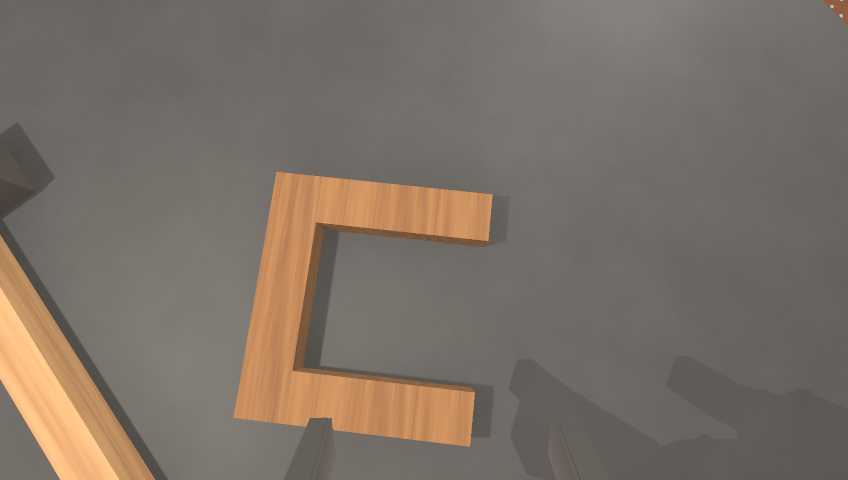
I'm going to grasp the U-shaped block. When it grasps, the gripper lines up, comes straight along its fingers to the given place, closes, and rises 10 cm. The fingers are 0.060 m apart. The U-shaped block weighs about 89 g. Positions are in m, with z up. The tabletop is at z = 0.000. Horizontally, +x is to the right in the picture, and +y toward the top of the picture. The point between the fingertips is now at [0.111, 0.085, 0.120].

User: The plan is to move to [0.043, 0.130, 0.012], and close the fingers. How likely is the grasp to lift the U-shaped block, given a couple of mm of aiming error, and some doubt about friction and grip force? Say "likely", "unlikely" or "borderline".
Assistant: likely
